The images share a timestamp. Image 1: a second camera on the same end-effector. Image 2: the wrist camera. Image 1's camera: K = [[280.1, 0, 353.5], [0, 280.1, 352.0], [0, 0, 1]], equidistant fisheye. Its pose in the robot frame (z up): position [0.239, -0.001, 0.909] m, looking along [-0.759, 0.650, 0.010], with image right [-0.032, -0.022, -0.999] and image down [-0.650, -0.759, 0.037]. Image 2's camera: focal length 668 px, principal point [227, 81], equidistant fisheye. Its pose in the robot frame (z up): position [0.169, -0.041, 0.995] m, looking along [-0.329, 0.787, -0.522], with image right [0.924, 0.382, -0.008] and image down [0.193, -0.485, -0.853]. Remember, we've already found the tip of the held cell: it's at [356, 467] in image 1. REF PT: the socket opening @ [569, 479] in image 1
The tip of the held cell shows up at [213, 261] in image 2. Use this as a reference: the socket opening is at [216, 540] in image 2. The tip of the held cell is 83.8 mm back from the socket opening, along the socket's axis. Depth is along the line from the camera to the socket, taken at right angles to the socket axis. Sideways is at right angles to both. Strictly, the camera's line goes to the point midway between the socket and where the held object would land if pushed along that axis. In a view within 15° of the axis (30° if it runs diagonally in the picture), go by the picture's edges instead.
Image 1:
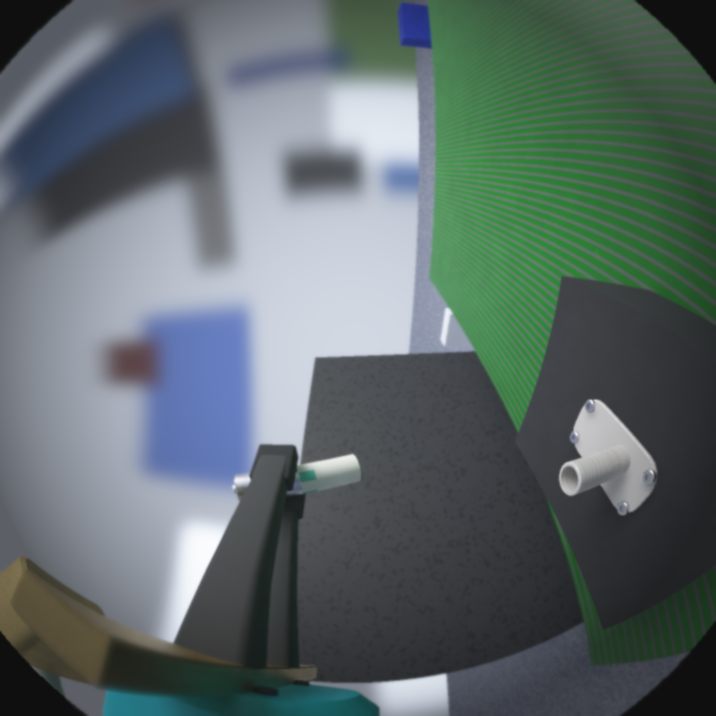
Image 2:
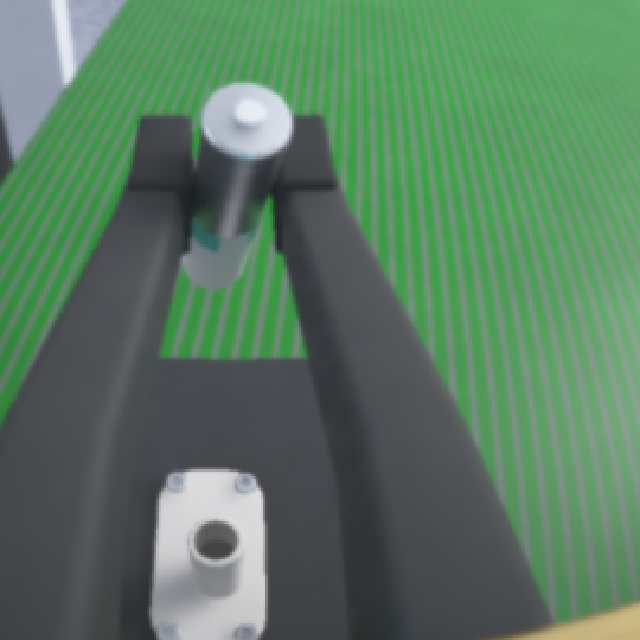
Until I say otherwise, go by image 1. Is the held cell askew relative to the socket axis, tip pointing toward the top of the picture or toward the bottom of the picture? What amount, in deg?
up, 13°

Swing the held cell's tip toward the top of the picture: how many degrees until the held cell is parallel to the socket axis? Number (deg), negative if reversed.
-13

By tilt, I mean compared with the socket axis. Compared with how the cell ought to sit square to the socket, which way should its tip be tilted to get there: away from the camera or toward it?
Toward it

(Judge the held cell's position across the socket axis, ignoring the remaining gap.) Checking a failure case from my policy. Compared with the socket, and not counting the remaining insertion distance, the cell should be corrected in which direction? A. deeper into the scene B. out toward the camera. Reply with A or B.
B

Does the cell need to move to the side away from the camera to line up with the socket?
No
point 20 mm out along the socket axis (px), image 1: [530, 490]
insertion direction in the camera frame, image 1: [1.00, -0.04, -0.01]
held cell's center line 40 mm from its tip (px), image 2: [243, 136]
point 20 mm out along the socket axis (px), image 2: [214, 512]
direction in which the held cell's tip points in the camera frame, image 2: [-0.11, 0.61, 0.79]
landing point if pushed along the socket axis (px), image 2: [220, 470]
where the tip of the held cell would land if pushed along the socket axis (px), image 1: [547, 443]
